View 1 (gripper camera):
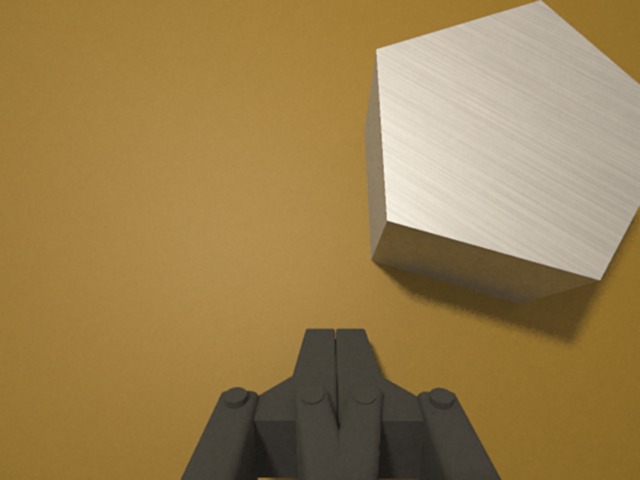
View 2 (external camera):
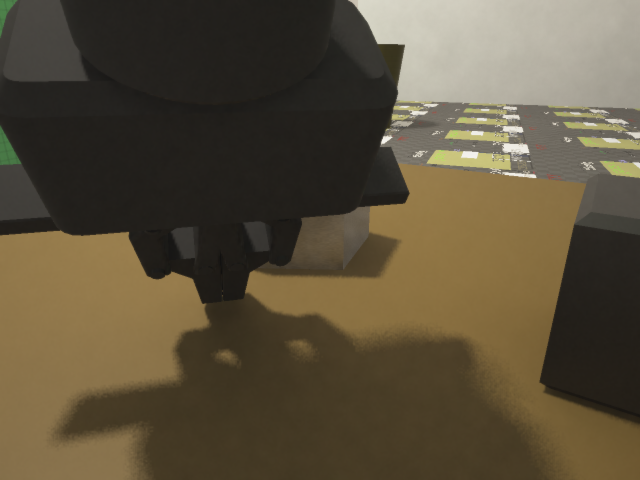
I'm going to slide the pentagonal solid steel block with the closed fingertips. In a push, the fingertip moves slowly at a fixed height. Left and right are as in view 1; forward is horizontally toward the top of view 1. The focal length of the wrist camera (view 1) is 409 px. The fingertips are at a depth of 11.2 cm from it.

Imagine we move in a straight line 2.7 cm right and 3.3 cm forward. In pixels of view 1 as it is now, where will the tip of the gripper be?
[425, 237]

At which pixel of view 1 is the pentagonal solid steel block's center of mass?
[486, 162]

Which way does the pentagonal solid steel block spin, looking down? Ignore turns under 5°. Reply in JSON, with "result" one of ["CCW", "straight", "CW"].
{"result": "straight"}

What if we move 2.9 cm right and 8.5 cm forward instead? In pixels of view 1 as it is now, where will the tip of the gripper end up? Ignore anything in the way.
[421, 86]

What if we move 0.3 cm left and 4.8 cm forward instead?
[324, 189]
